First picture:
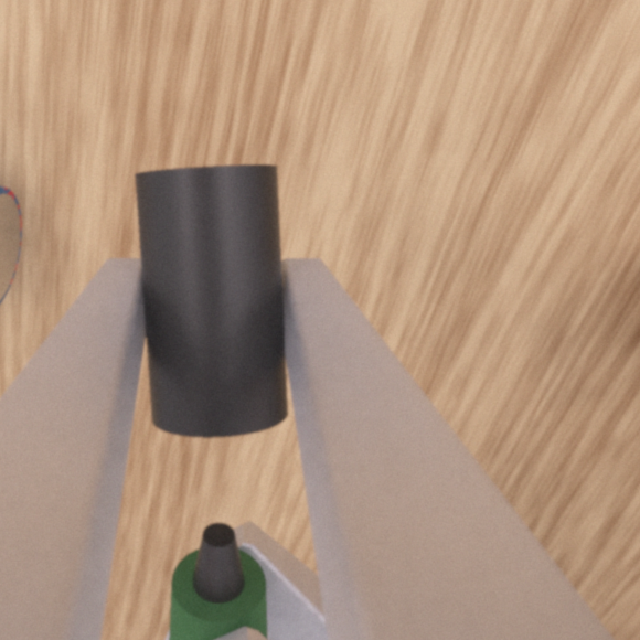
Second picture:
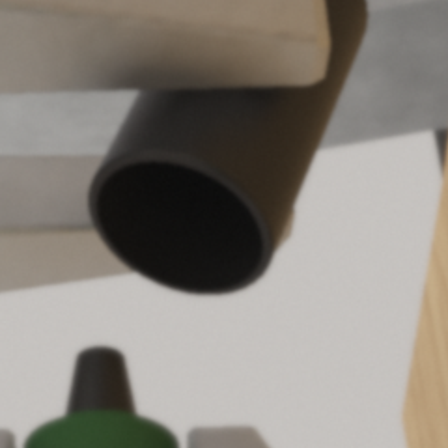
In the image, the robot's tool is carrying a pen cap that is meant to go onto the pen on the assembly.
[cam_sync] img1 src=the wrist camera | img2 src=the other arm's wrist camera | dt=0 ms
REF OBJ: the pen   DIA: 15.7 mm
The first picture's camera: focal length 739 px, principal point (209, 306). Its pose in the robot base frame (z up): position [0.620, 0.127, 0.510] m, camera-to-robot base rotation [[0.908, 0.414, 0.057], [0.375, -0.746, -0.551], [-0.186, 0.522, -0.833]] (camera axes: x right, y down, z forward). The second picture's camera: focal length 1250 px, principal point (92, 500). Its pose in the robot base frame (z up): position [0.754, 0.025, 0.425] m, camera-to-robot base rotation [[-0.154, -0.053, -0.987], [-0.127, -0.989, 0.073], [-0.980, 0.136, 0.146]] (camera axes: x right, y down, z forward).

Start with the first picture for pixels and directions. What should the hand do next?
Tilt the pen cap's rear end 3 deg to the right and 22 deg toward the viewer, pivoting on its leading end. Move the pen cap 7.7 mm toward the viewer. Then push it straight on.
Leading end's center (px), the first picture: (220, 417)
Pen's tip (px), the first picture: (218, 534)
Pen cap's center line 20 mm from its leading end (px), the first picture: (212, 276)
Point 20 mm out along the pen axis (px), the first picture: (219, 422)
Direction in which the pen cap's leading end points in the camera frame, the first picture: [0.06, 0.99, 0.13]
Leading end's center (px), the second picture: (178, 229)
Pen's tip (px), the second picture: (100, 359)
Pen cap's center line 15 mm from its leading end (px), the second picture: (226, 126)
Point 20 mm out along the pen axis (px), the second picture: (98, 189)
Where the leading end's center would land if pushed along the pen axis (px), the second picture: (184, 357)
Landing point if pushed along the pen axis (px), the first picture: (219, 495)
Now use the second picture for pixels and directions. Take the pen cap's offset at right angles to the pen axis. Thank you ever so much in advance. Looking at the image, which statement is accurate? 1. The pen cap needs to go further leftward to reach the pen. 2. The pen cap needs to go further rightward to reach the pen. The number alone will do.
1
